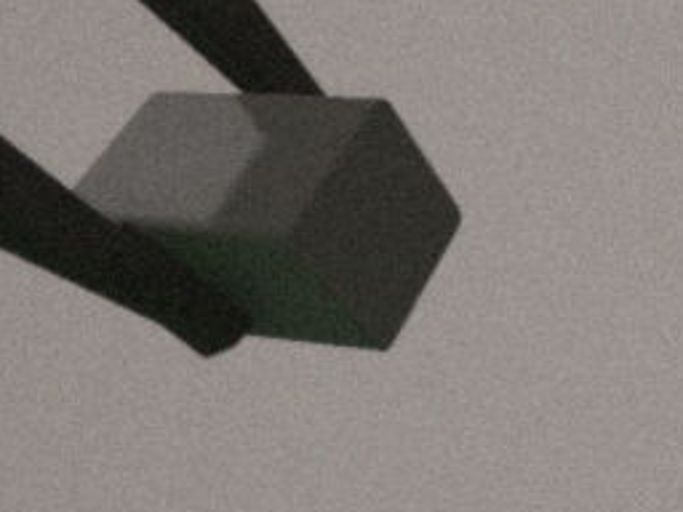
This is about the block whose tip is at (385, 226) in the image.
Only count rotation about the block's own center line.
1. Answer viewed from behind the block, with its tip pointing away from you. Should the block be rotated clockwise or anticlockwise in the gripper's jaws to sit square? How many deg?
Anticlockwise, 4.8°
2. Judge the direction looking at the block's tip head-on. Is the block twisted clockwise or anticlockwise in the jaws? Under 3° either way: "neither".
Anticlockwise
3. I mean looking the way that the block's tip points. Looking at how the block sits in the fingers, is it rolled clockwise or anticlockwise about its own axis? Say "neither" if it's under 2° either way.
Clockwise
